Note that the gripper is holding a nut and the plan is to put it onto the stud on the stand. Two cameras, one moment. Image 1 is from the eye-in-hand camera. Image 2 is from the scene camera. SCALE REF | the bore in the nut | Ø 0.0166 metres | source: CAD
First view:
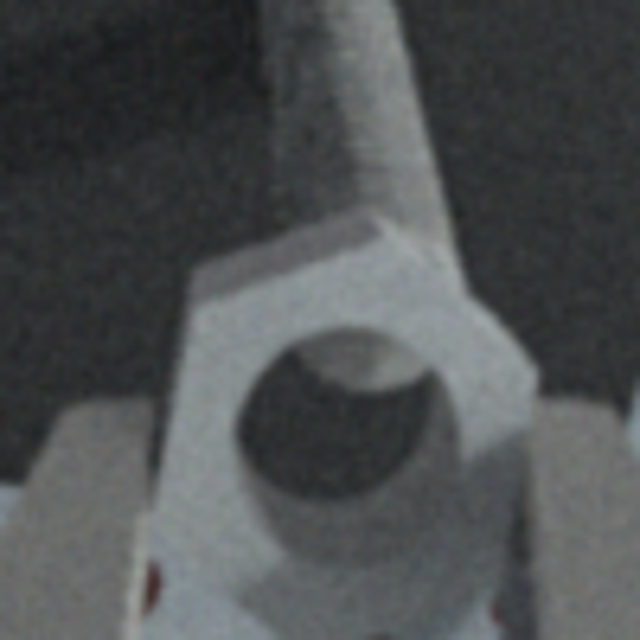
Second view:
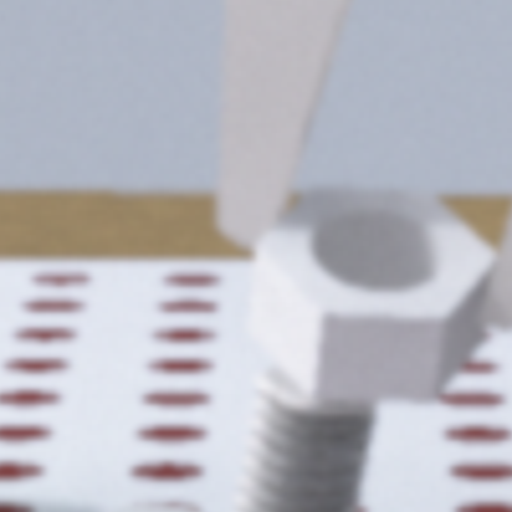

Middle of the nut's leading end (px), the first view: [330, 392]
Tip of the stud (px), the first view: [375, 313]
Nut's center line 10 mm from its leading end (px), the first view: [342, 431]
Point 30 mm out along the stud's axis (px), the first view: [420, 590]
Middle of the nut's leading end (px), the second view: [367, 337]
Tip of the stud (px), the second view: [320, 384]
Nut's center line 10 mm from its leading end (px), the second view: [374, 274]
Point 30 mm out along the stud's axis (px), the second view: [366, 155]
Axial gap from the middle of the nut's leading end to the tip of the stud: 6.7 mm
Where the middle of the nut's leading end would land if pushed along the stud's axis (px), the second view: [357, 388]
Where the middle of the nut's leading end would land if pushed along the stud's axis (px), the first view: [324, 339]
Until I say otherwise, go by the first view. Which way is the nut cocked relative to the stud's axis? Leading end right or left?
Left
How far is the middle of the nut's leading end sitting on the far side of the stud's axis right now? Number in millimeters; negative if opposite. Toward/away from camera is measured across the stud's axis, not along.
1.8
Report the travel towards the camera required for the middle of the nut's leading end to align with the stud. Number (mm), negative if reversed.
1.8
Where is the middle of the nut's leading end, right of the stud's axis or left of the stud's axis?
Left
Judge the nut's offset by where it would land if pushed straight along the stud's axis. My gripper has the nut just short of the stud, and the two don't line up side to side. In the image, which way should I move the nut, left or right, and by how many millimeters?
Right, 4.5 mm
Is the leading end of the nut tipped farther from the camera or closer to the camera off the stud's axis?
Farther
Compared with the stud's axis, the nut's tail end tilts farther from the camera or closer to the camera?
Closer
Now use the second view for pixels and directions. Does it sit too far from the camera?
Yes.
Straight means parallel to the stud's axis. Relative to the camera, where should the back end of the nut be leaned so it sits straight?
Away from the camera
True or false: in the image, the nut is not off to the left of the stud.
True
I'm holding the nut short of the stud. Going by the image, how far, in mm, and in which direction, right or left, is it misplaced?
4.5 mm, right
